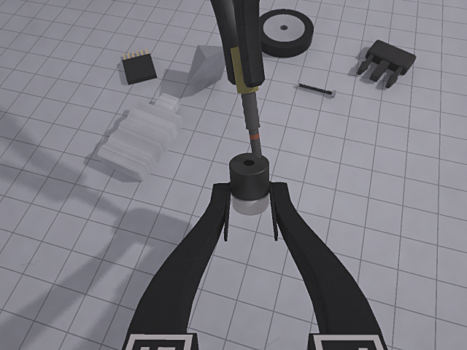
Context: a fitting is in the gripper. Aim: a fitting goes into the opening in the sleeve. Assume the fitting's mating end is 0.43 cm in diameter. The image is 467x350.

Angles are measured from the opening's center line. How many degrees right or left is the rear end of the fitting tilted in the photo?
6° left.

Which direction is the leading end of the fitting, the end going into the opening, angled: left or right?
right

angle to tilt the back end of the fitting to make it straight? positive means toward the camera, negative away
+12°

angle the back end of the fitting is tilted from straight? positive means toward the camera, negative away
-12°

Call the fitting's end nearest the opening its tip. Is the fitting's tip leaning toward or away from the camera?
It's leaning toward the camera.

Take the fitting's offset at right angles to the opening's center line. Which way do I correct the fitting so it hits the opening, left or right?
left

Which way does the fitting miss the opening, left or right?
right
